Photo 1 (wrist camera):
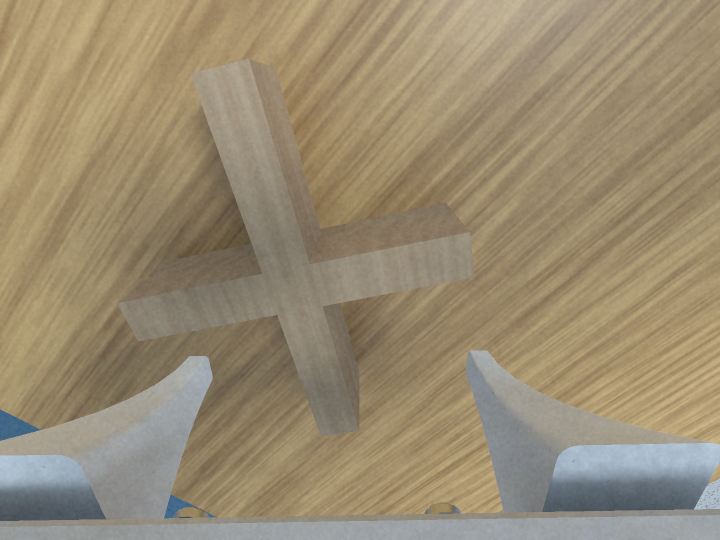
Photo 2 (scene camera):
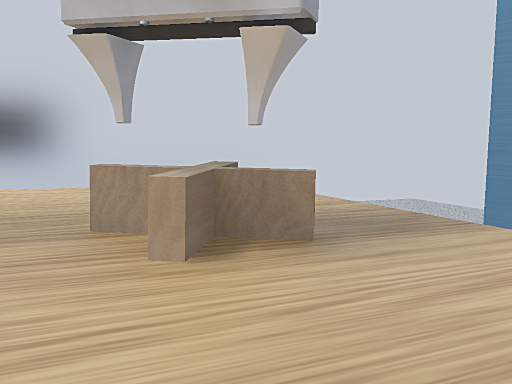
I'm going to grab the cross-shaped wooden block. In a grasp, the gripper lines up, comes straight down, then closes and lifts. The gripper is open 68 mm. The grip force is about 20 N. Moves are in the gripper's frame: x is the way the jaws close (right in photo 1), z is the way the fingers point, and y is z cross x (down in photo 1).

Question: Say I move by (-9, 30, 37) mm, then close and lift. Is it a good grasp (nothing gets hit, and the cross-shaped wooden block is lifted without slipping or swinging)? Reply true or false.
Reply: true
